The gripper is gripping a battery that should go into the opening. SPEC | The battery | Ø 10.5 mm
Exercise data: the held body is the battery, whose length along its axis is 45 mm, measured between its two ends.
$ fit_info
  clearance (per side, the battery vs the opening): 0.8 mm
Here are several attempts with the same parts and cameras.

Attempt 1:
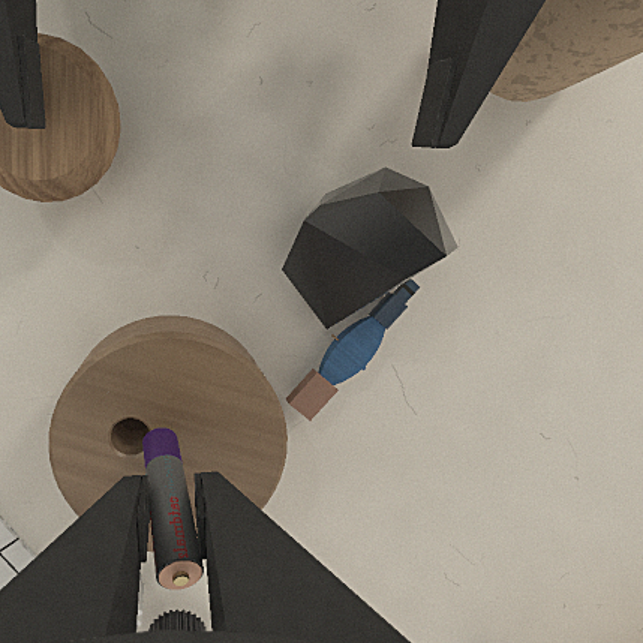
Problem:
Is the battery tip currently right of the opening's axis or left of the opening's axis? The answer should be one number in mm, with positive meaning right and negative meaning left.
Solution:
8.9

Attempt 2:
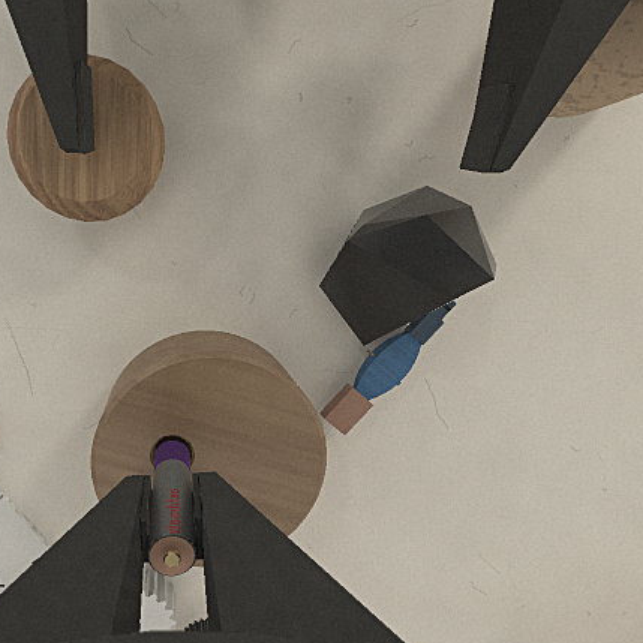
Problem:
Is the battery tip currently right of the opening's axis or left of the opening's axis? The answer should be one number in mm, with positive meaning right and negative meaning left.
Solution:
0.0
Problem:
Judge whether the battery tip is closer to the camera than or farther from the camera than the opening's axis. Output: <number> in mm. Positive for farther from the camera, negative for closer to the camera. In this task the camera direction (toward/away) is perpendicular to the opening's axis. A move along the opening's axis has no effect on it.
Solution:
0.0

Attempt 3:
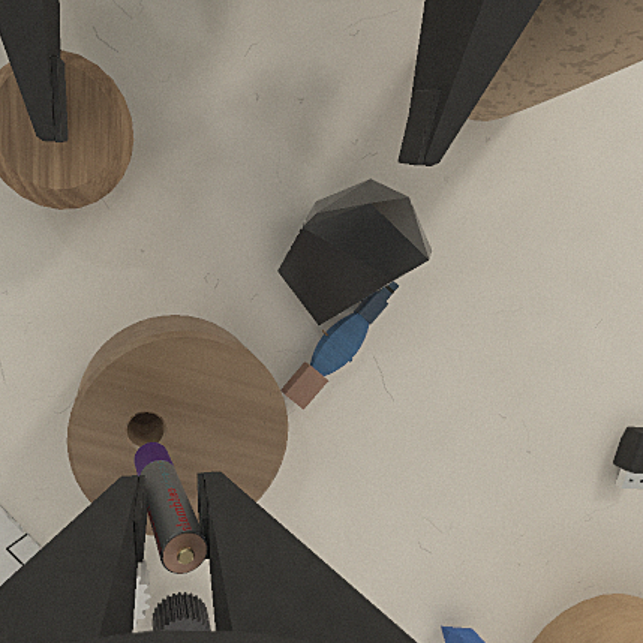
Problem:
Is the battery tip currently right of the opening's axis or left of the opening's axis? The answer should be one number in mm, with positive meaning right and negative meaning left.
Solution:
0.9
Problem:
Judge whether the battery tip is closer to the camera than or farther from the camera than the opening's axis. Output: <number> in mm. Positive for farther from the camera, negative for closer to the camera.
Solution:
4.3

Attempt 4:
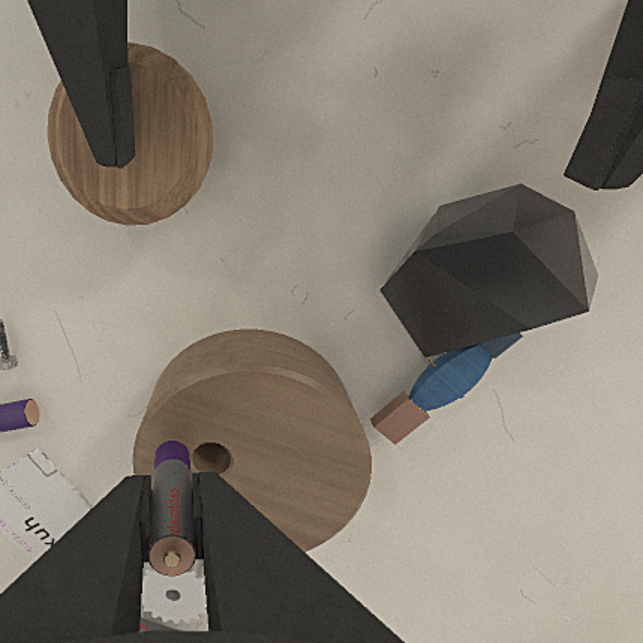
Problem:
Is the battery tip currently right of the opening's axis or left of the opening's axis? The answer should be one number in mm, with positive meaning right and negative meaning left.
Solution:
-12.0
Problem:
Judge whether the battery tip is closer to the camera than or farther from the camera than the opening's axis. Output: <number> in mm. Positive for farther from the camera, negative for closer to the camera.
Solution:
-0.6

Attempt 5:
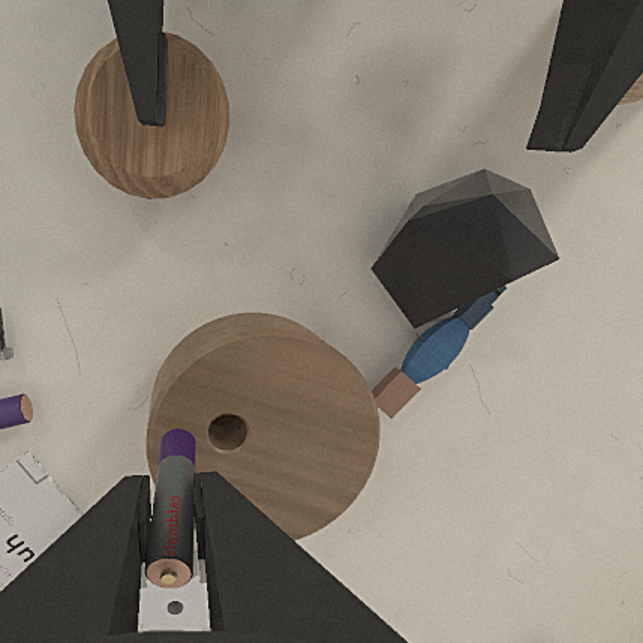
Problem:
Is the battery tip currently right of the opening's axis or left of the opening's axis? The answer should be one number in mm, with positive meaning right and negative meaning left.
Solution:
-15.2

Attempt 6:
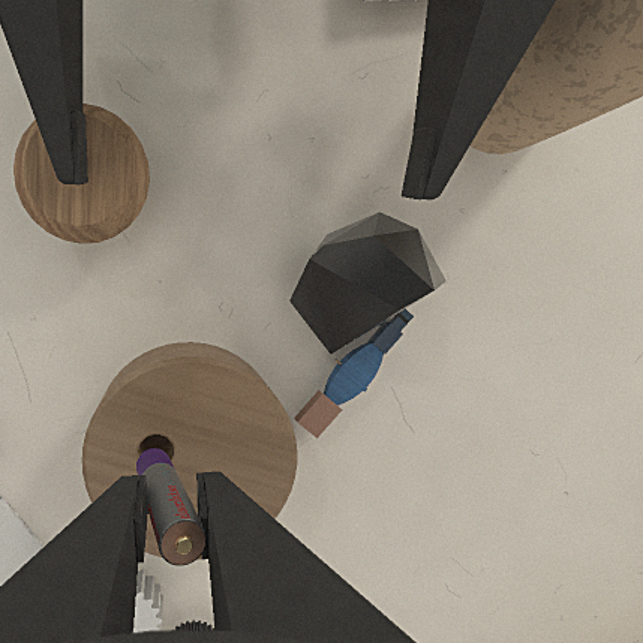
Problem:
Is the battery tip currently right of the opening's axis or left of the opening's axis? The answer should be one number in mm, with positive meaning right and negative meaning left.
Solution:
-0.5
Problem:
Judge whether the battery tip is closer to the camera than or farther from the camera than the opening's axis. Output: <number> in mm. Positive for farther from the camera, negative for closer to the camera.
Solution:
-2.2

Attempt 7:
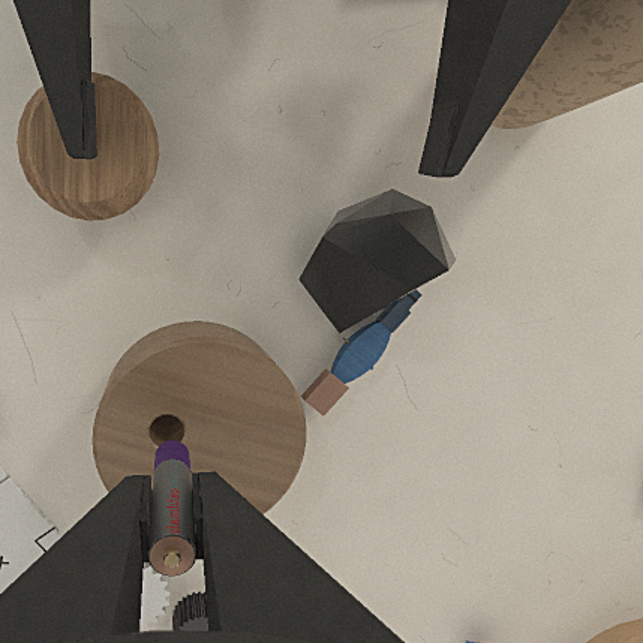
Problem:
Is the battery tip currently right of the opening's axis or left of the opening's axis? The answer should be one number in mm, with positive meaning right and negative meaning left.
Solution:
1.4
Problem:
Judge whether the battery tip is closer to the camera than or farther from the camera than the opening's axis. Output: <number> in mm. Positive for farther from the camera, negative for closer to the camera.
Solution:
1.0

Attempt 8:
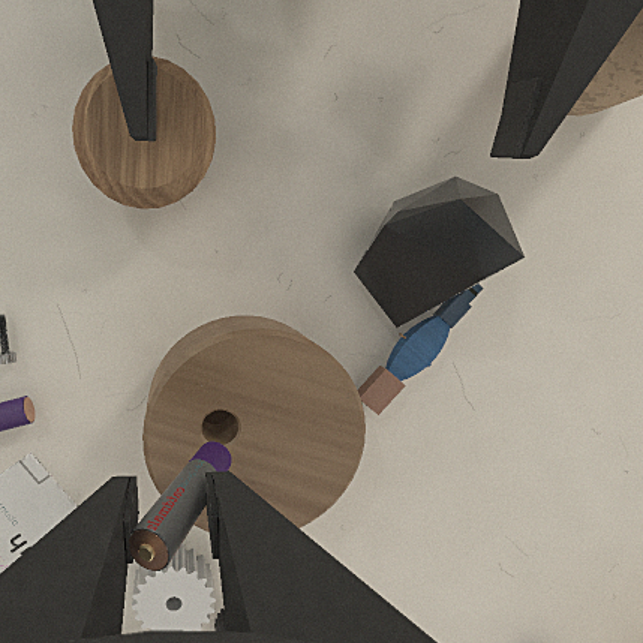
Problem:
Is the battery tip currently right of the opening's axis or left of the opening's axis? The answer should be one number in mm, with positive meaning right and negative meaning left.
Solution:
-3.5
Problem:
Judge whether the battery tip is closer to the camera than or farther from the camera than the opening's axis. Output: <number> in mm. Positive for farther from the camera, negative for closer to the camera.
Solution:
4.1
